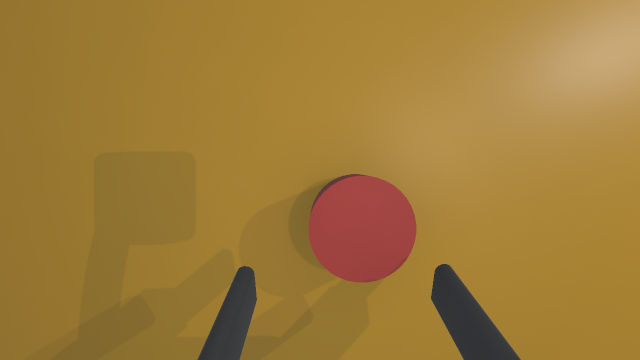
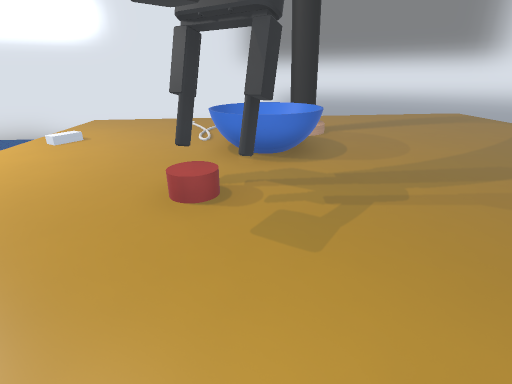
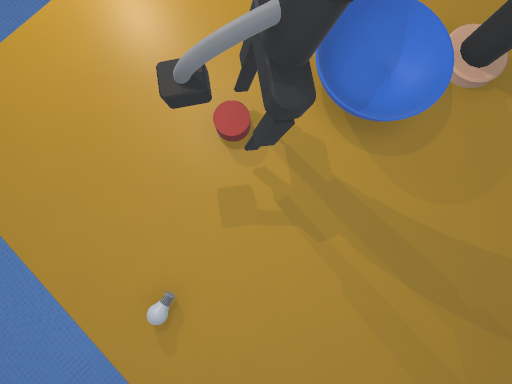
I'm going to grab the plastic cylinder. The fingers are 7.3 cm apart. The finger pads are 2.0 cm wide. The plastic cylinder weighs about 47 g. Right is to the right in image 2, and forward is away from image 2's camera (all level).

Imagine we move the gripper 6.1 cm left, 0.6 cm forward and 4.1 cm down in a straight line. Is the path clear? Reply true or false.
false
